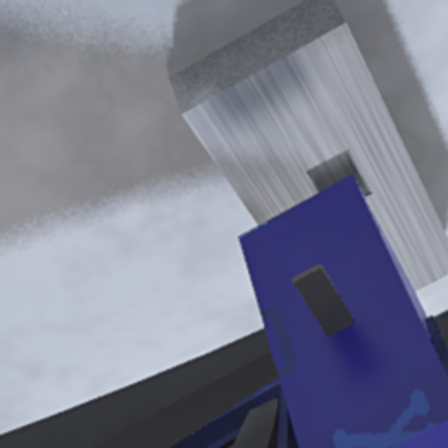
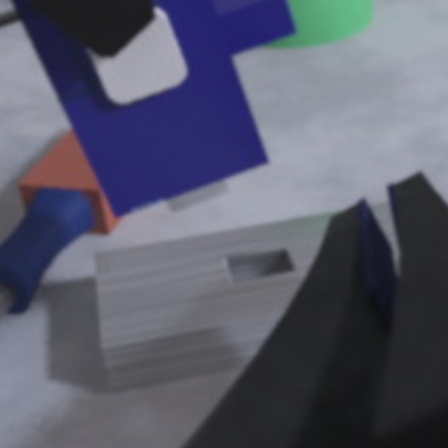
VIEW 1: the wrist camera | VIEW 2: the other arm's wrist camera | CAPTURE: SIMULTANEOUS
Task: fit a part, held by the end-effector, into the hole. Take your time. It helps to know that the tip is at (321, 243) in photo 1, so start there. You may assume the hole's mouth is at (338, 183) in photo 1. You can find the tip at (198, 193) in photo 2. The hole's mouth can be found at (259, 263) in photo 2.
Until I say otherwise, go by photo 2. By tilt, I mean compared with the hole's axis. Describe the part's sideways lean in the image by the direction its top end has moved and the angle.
Left, 12°

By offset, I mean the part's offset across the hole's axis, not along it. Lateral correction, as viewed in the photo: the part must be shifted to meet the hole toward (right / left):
Right

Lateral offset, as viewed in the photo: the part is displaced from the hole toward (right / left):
Left

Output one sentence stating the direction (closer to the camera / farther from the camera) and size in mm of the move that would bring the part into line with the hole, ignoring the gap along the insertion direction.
Move it 6 mm farther from the camera.

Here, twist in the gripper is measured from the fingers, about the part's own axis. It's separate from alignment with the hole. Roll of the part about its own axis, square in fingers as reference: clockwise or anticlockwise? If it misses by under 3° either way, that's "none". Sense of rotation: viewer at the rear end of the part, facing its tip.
none
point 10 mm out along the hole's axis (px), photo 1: (357, 224)
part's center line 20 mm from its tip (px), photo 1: (352, 322)
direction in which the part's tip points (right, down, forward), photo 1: [-0.21, -0.64, 0.74]
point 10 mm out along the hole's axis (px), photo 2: (253, 212)
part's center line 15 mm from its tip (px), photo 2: (163, 108)
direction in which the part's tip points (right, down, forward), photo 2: [0.25, 0.78, 0.57]
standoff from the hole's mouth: 18 mm
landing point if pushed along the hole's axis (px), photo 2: (213, 290)
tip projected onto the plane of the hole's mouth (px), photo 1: (288, 164)
